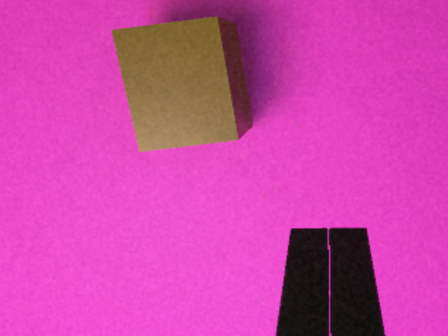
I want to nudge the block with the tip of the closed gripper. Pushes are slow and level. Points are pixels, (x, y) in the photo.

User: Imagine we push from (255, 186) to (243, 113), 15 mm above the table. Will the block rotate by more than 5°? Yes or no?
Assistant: Yes
